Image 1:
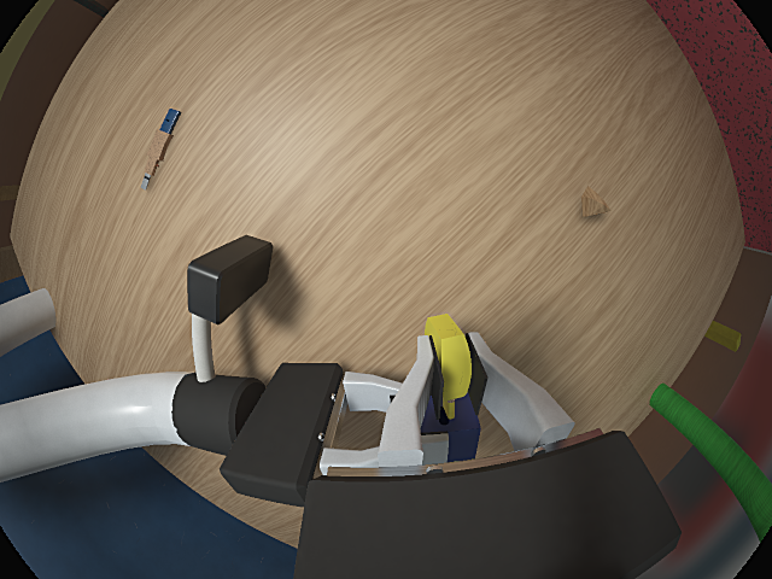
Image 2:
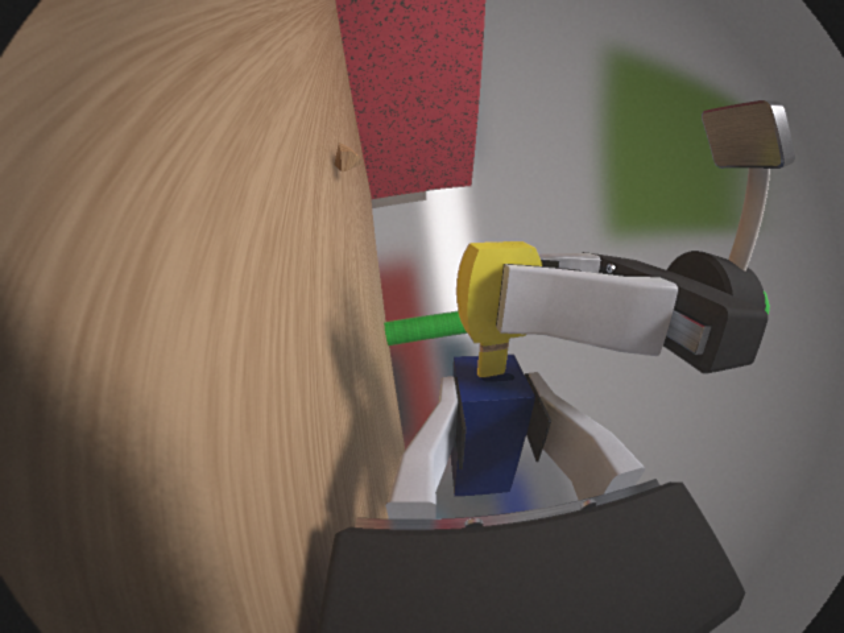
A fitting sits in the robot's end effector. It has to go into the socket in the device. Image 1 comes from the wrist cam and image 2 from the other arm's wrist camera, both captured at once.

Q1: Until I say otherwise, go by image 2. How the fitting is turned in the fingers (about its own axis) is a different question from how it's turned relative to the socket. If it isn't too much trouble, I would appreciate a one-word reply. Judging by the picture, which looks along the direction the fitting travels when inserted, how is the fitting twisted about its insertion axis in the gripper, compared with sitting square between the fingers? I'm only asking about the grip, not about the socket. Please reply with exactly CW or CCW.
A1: CCW
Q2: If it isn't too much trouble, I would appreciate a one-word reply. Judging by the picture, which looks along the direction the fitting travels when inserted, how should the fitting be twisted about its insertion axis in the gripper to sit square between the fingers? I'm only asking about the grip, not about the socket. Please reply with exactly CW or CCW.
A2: CW
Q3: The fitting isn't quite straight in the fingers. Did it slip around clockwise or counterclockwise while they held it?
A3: It slipped around counterclockwise, 7 degrees.
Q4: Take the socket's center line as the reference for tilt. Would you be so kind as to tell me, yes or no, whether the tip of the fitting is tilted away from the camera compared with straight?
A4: Yes
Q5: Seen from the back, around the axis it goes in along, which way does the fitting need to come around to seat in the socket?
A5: Clockwise
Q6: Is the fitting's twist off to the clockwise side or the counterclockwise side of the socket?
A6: counterclockwise
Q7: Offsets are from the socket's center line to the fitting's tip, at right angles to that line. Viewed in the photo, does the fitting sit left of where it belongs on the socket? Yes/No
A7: Yes
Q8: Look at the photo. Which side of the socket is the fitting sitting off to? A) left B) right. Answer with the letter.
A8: A
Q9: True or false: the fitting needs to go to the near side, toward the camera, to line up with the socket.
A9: True
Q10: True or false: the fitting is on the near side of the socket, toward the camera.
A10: False
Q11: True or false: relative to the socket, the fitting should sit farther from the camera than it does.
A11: False
